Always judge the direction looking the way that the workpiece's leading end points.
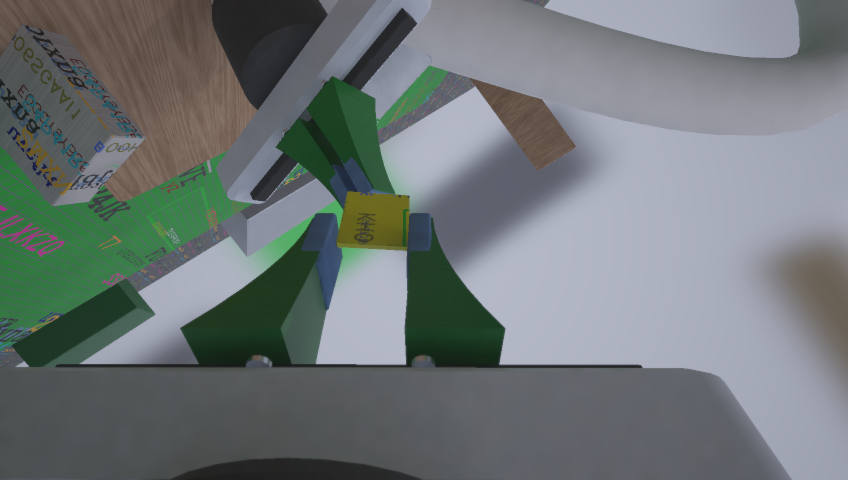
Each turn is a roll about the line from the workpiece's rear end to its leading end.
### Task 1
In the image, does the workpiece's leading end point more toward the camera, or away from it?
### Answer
Away
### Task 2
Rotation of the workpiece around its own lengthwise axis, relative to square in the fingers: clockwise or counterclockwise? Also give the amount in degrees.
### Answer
Clockwise, 6 degrees
